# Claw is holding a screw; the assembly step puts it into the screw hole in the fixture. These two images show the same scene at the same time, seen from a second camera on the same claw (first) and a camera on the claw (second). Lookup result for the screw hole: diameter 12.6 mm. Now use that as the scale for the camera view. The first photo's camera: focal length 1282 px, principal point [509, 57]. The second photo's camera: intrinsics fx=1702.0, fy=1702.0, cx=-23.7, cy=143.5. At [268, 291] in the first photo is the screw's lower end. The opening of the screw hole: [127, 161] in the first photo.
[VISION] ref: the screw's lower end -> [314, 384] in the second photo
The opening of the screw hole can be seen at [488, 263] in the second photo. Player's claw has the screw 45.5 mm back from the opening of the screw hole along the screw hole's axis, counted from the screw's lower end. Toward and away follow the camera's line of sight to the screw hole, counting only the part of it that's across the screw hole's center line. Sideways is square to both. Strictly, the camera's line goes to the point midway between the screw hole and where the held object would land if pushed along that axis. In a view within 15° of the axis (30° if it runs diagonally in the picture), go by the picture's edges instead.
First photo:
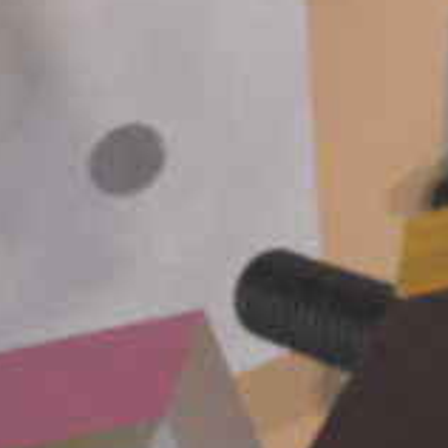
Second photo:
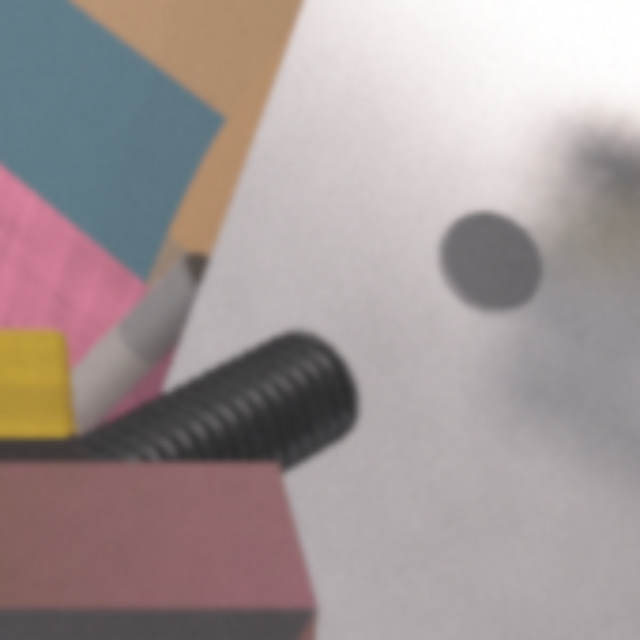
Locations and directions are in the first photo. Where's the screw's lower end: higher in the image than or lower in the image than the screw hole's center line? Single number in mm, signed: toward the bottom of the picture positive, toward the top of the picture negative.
0.3
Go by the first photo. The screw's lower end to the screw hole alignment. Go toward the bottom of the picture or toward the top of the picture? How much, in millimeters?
up, 0.3 mm
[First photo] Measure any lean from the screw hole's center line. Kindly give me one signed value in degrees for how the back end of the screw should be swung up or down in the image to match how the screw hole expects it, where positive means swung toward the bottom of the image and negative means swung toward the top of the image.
+14.0°
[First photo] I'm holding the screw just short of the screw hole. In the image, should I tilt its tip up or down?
Up
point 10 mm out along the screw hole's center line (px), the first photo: [155, 185]
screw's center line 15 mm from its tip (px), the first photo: [343, 318]
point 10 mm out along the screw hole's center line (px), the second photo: [455, 285]
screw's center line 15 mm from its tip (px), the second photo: [207, 442]
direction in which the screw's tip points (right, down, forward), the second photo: [0.76, -0.27, 0.59]
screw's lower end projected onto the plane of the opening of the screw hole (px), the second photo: [491, 263]
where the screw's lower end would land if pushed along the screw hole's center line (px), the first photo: [126, 162]
